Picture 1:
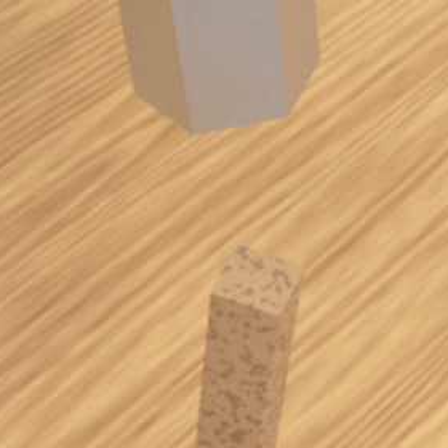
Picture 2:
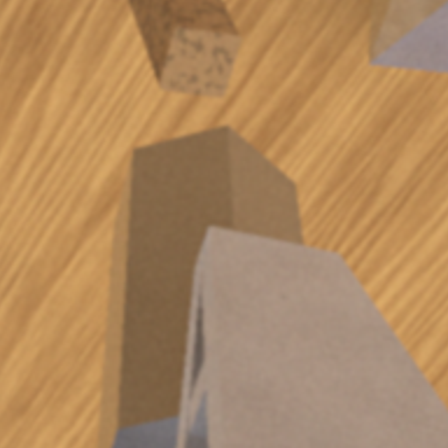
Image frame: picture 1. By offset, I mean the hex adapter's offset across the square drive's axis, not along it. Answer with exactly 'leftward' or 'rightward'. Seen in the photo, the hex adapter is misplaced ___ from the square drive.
leftward
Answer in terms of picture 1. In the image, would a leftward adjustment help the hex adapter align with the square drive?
No
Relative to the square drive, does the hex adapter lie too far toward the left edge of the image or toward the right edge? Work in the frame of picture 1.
It lies too far toward the left edge.
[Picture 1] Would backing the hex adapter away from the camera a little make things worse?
Yes
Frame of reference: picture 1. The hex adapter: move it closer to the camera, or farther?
Closer
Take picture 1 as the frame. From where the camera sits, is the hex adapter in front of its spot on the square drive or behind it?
behind
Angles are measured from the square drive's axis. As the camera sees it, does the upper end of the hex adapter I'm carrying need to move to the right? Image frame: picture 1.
Yes
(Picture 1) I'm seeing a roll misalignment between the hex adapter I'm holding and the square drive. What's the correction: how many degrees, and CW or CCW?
31° CW
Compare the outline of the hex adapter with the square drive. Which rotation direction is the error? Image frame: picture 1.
Counterclockwise
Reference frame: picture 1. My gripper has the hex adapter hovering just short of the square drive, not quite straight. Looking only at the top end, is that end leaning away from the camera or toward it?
Away from the camera.
